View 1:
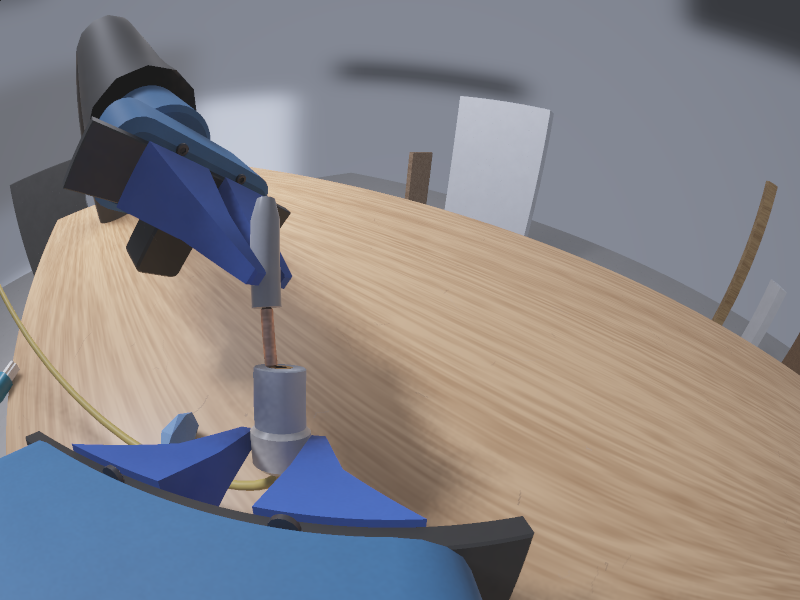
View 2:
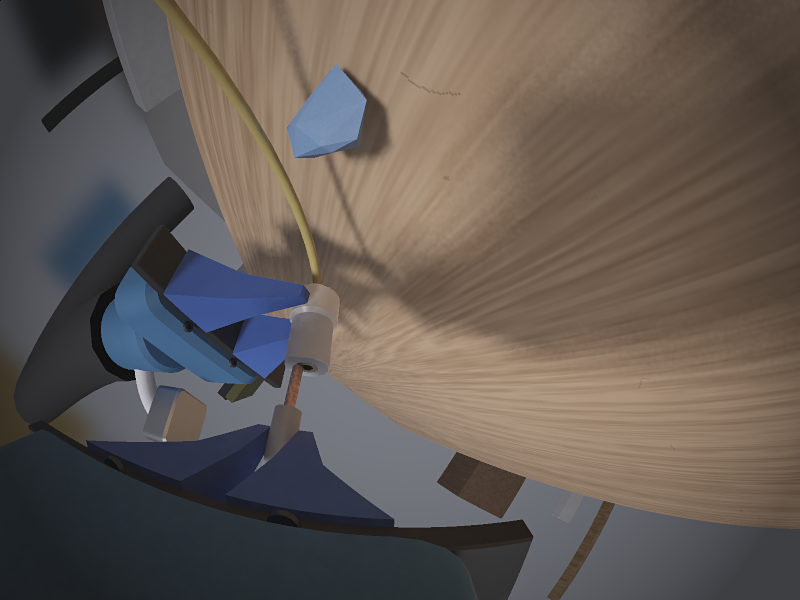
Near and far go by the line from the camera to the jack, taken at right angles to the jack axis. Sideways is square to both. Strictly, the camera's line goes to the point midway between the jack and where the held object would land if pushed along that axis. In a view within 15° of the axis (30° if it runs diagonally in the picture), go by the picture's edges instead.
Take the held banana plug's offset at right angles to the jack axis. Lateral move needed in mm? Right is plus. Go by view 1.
3 mm

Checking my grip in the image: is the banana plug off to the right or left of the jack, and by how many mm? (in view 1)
Left, 3 mm

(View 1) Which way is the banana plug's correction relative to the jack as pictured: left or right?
Right

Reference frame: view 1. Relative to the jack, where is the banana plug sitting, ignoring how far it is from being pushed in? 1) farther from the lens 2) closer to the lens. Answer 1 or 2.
2

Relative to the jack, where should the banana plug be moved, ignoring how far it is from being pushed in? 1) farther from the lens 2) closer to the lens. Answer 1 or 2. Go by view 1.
1

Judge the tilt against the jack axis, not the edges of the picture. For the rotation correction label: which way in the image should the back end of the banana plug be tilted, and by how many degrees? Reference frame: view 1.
Right, 7°

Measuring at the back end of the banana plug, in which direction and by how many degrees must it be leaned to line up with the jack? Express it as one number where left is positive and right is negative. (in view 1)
-7°
